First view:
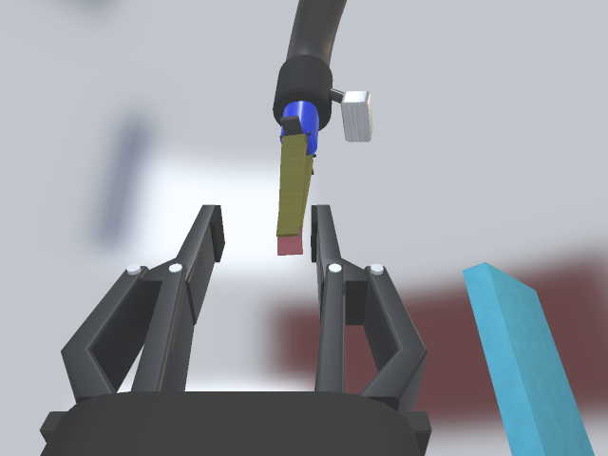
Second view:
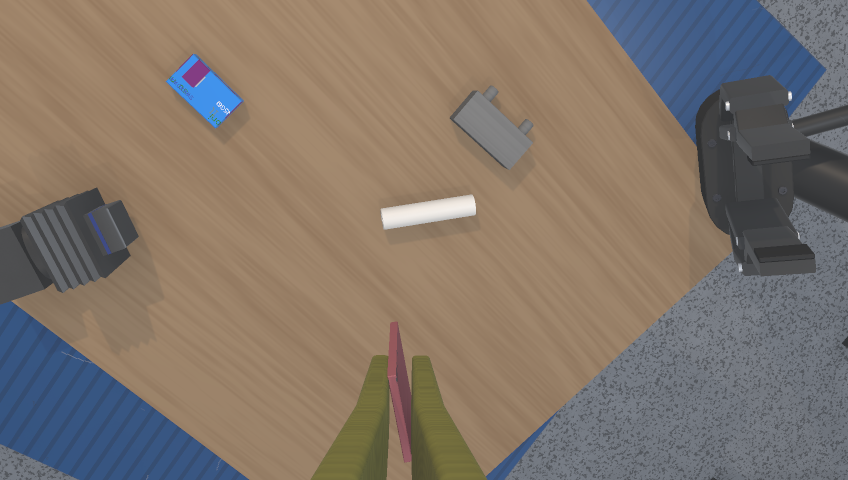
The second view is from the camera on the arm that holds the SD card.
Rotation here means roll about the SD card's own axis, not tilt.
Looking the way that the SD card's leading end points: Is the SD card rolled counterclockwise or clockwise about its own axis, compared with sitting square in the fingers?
Counterclockwise

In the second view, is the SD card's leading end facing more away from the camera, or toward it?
Away
